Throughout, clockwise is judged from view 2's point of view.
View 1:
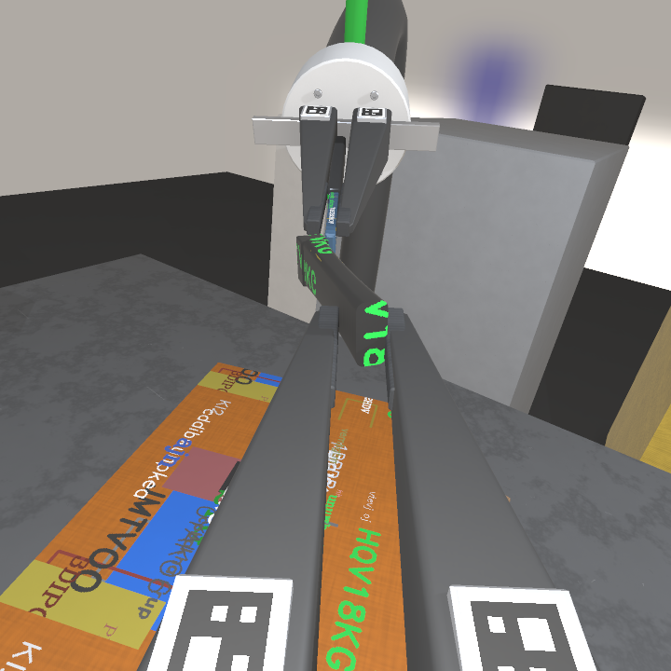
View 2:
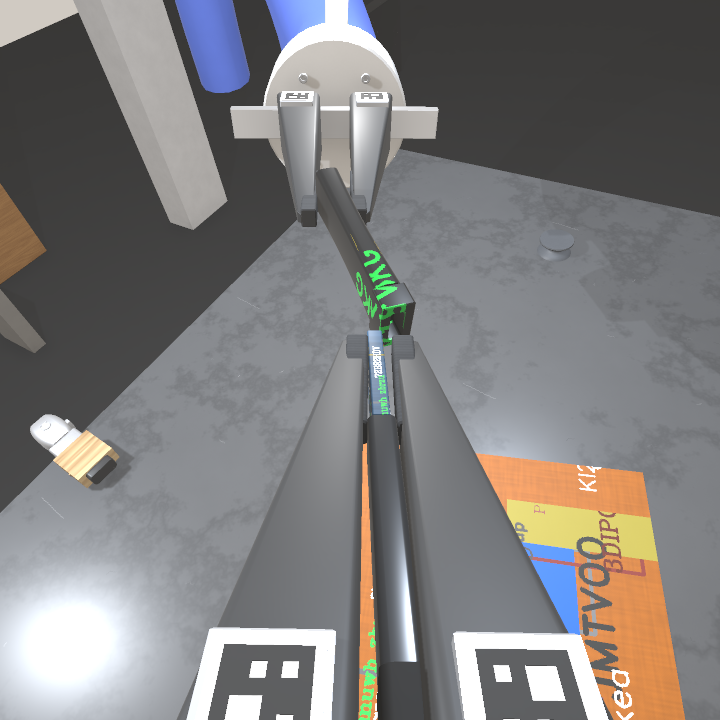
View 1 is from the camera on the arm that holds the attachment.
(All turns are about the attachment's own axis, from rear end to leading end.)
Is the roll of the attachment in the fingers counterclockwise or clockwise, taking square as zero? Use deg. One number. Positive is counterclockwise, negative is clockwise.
-1.8
